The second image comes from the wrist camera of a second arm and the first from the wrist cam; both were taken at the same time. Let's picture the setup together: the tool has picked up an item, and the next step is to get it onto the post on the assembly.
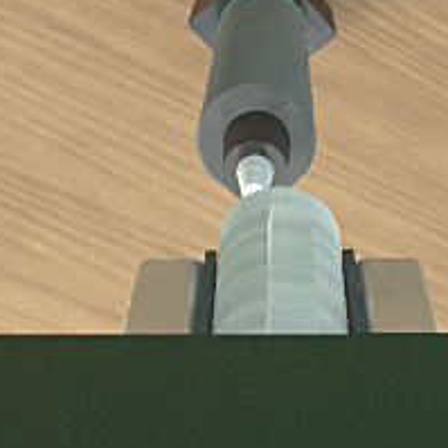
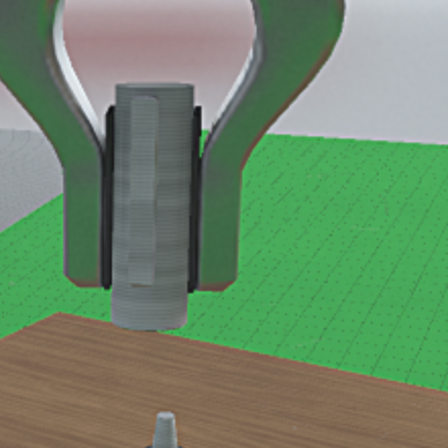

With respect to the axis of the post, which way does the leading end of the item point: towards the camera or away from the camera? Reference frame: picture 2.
towards
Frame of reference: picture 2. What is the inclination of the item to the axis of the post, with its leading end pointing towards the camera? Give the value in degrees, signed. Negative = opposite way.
5
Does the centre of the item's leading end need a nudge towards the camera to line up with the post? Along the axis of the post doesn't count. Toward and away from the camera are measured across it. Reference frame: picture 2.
no
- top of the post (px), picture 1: (254, 194)
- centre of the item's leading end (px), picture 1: (279, 237)
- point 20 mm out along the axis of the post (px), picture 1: (249, 279)
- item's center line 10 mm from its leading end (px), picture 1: (279, 296)
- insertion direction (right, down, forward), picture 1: [0.00, -0.47, 0.88]
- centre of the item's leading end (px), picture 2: (148, 323)
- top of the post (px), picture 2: (165, 415)
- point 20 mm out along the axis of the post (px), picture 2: (169, 292)
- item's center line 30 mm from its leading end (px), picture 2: (153, 121)
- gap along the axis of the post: 15.8 mm
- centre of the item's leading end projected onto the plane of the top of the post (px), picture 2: (146, 420)
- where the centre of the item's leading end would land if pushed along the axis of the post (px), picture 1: (279, 174)
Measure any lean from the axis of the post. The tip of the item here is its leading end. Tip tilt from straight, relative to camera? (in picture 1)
5° toward the camera.
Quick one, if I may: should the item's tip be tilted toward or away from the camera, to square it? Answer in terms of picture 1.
Away
